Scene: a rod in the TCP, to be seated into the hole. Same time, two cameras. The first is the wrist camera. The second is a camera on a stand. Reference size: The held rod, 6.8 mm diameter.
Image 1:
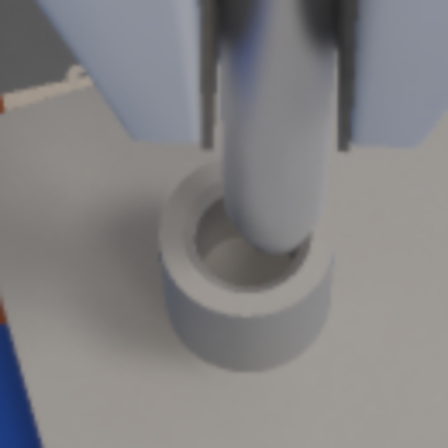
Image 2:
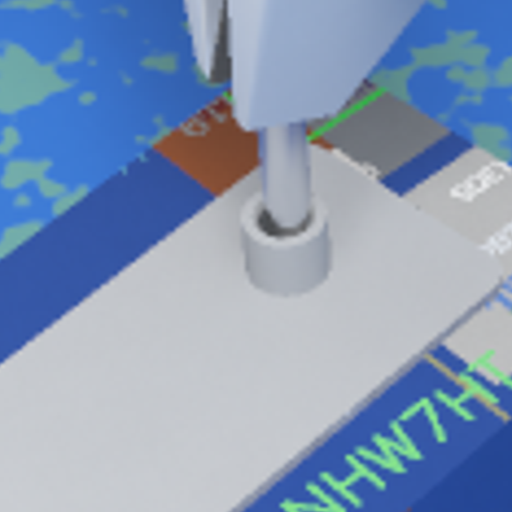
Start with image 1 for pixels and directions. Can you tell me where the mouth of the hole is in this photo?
[247, 233]
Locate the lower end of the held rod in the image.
[274, 223]
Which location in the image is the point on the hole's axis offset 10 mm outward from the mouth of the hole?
[246, 166]
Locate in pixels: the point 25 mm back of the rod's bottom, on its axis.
[278, 32]
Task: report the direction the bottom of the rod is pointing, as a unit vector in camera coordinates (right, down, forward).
[0.01, 0.57, 0.82]
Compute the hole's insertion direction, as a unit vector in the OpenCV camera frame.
[0.01, 0.57, 0.82]
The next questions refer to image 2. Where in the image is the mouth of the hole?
[284, 215]
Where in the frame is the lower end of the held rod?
[289, 216]
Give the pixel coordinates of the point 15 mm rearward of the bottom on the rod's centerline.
[282, 139]
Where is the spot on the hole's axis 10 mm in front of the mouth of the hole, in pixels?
[279, 165]
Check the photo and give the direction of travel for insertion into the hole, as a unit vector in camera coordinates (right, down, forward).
[0.00, 0.72, 0.69]
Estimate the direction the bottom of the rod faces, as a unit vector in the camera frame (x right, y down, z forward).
[0.00, 0.72, 0.69]
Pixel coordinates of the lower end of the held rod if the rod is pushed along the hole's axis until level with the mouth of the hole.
[289, 223]
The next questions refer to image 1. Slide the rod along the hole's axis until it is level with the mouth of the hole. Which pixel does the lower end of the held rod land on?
[274, 233]
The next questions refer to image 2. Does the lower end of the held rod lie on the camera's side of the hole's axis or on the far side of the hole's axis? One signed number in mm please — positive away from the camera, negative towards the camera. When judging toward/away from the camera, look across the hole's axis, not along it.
-2
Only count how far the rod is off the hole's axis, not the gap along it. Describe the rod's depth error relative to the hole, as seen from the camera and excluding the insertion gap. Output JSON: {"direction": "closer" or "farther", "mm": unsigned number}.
{"direction": "closer", "mm": 2}
